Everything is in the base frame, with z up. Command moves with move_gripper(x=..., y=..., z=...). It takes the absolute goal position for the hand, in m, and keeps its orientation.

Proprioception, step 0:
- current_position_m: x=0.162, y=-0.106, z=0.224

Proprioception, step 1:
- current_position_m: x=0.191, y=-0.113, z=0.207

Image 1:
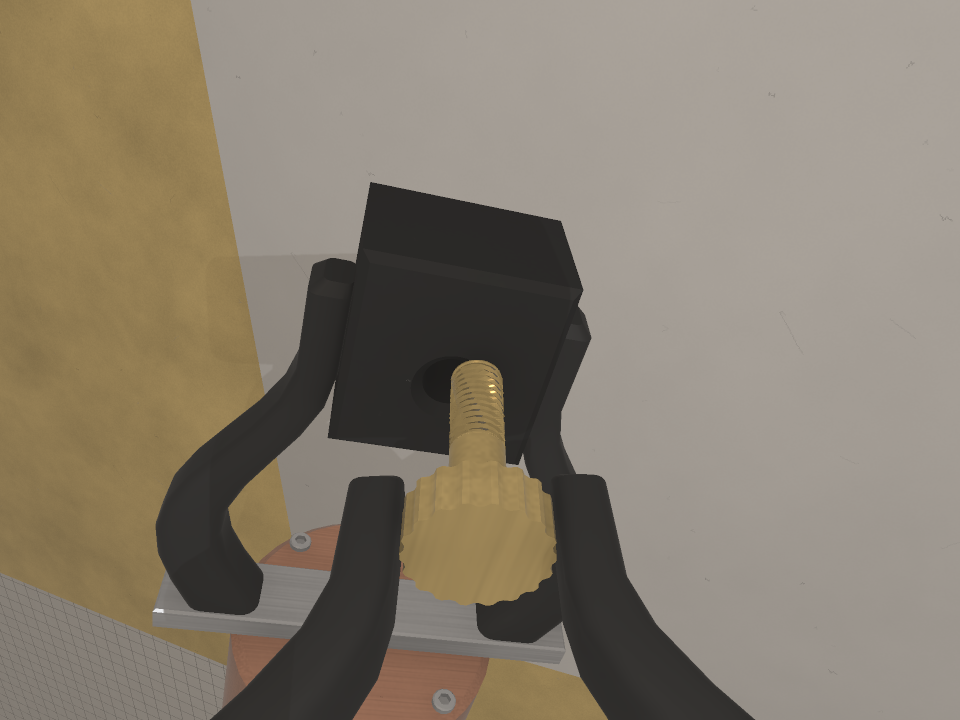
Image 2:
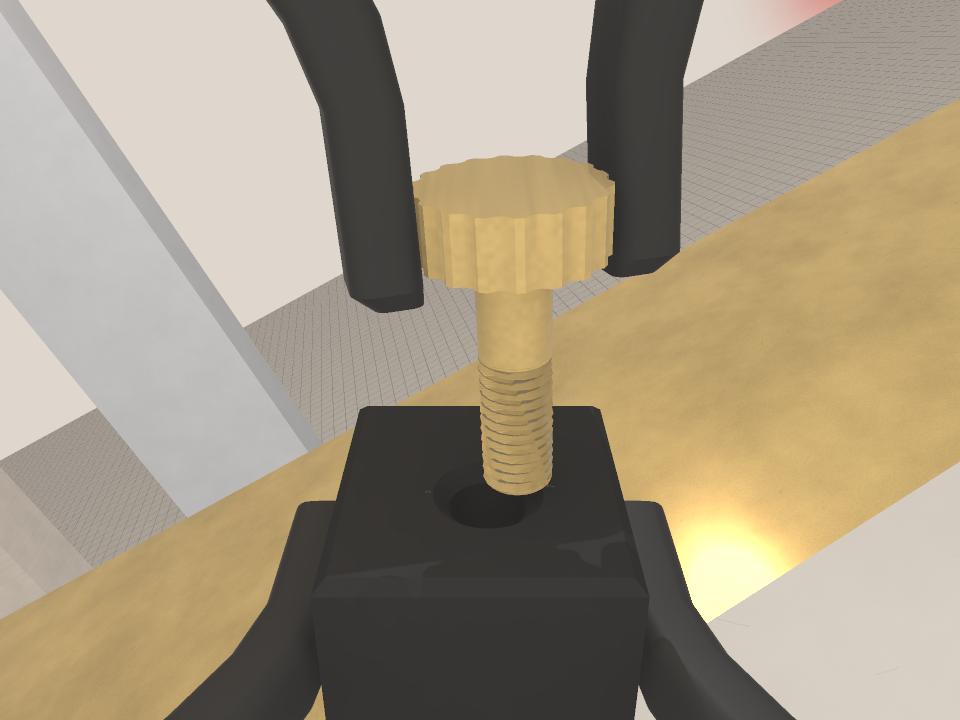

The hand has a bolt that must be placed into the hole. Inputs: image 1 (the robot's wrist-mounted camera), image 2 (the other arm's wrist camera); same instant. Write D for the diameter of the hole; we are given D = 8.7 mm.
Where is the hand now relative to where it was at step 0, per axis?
x=0.029, y=-0.007, z=-0.017
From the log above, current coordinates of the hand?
x=0.191, y=-0.113, z=0.207
